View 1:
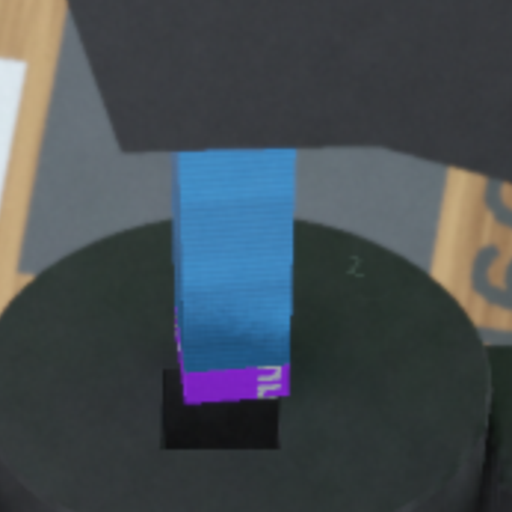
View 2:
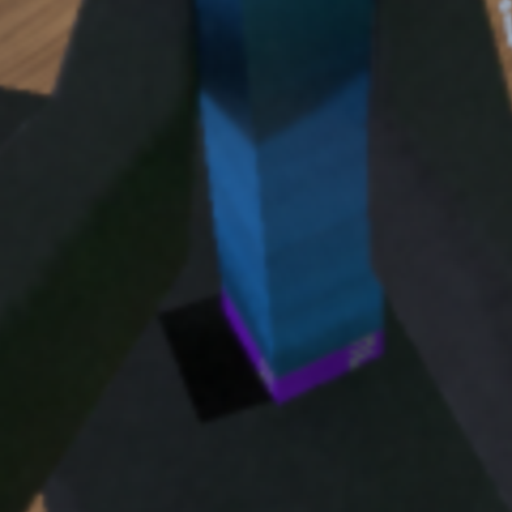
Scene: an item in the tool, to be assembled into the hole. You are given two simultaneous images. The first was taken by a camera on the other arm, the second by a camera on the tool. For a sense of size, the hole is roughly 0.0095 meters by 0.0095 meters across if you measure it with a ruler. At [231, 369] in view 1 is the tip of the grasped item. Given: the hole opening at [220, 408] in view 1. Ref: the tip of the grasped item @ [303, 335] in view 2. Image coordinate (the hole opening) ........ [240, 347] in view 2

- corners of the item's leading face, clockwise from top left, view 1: [182, 342], [269, 336], [281, 396], [191, 403]
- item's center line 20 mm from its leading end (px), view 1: [230, 172]
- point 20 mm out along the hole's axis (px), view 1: [219, 206]
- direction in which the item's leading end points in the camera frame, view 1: [0.00, 0.72, 0.69]
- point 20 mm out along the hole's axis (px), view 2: [233, 196]
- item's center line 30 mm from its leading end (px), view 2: [286, 100]
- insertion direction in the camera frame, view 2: [0.02, 0.63, 0.78]
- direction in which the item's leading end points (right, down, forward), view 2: [0.04, 0.62, 0.78]
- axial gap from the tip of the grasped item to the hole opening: 0 mm
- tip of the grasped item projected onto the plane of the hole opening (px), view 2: [303, 337]
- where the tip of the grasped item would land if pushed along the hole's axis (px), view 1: [231, 371]

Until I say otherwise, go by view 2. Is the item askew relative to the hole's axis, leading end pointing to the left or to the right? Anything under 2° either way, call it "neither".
neither

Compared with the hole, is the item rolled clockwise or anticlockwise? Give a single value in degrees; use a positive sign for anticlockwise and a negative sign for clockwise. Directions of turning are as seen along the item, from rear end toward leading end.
6

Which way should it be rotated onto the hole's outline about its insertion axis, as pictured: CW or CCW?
CW

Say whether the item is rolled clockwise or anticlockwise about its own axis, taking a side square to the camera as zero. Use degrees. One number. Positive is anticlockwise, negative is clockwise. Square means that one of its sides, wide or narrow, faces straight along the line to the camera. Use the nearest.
24

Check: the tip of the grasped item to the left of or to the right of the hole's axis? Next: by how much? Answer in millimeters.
right, 5 mm

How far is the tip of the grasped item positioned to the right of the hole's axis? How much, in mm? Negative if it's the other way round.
5

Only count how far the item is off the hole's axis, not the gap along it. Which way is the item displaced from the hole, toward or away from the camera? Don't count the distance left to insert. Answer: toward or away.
away

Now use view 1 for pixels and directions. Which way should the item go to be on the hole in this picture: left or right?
left
